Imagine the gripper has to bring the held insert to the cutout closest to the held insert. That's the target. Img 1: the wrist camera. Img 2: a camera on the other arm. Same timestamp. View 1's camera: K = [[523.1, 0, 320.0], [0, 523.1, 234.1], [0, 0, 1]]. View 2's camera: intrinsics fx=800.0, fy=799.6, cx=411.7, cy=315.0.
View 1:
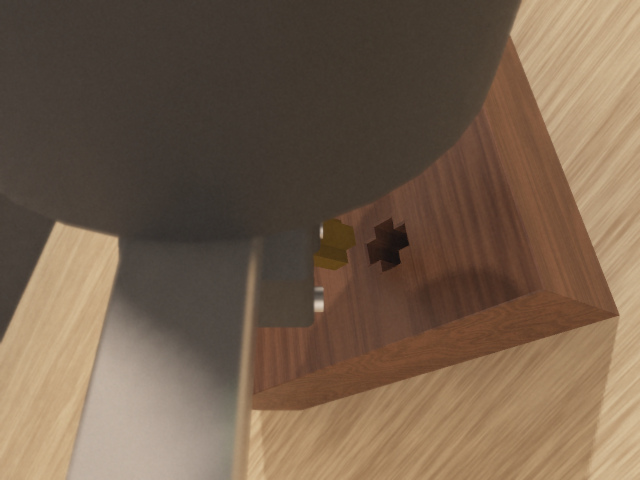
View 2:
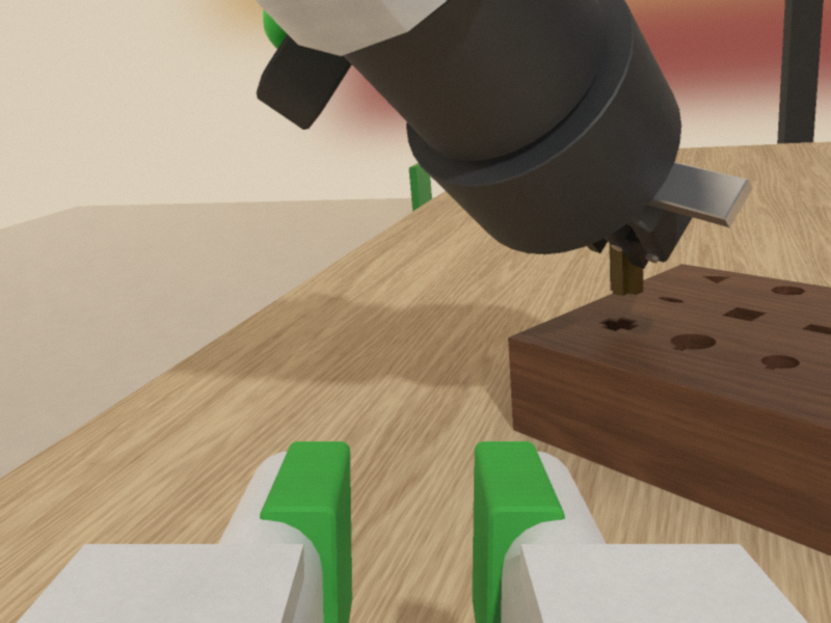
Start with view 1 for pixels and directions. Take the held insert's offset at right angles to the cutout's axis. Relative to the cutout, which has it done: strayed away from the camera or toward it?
away
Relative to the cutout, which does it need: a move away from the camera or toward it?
toward
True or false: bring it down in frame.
False
